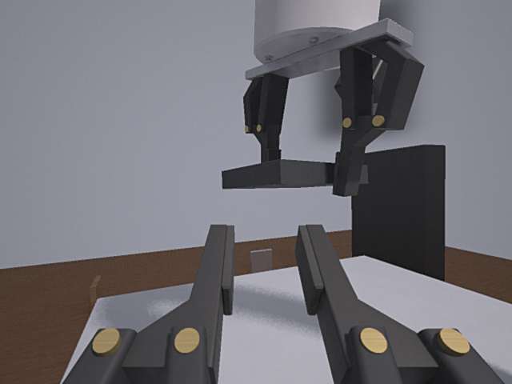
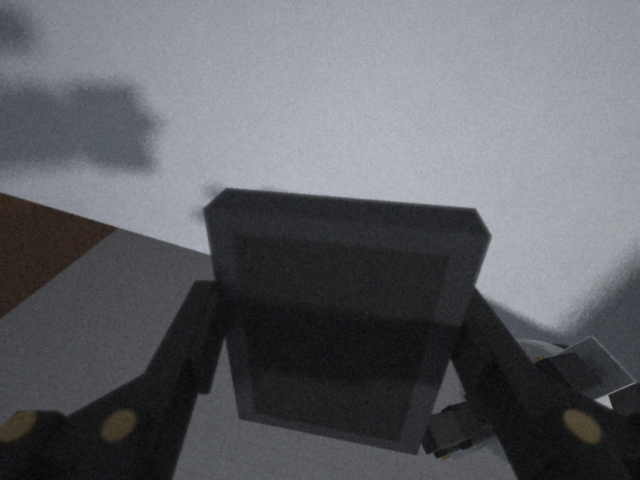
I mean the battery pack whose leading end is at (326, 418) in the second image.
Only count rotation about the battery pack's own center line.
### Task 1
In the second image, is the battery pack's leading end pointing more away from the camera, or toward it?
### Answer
away

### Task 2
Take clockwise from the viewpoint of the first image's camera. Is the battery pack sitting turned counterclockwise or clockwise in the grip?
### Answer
counterclockwise

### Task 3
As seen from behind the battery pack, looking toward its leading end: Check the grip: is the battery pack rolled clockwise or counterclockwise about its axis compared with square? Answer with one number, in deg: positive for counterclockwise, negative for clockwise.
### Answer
-11

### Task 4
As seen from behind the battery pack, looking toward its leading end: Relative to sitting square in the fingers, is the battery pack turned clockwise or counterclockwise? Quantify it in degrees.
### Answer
clockwise, 11 degrees

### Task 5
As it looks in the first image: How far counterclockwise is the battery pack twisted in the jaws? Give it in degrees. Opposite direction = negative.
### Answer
11
